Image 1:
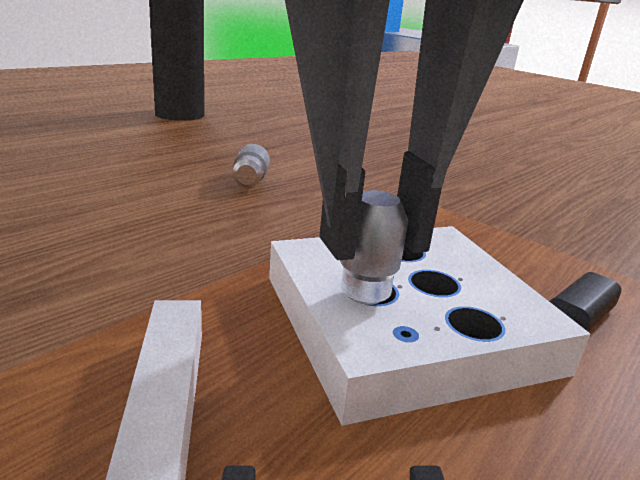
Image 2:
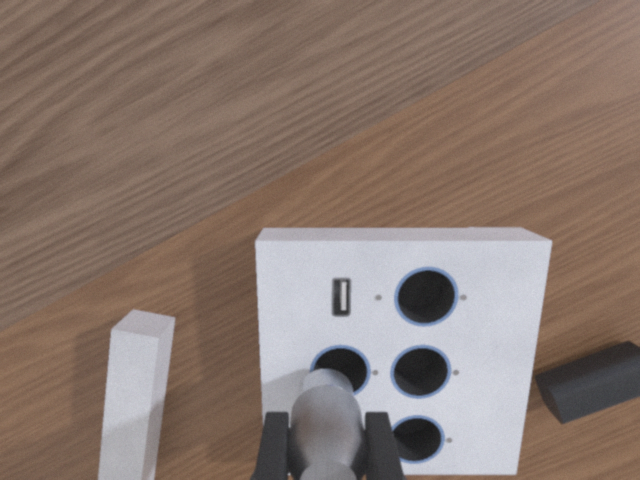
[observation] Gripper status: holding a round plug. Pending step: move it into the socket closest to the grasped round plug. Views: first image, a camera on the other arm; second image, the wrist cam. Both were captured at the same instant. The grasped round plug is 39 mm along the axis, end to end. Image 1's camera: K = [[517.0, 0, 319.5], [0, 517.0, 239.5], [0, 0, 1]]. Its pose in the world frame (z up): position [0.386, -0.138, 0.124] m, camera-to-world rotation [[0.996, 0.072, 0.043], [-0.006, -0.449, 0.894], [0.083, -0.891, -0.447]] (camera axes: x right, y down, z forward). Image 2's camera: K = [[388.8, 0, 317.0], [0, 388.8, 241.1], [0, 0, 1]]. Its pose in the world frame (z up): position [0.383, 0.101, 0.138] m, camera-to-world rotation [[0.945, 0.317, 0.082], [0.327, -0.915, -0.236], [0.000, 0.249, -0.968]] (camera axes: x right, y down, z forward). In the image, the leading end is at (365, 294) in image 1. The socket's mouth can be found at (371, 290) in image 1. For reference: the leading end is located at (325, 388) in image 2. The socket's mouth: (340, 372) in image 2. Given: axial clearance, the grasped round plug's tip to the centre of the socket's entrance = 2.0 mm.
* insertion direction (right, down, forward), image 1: [-0.08, 0.89, 0.45]
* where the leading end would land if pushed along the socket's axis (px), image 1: (364, 299)
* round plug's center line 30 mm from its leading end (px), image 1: (375, 221)
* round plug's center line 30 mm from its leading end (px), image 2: (327, 456)

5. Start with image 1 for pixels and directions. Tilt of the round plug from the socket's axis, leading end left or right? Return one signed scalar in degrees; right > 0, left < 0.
0
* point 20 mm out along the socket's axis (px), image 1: (378, 244)
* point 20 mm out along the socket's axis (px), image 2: (344, 411)

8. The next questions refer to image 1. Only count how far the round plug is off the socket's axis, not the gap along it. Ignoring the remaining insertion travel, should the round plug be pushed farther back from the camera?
Yes.

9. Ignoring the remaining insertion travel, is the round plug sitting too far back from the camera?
No.
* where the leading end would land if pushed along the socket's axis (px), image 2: (325, 384)
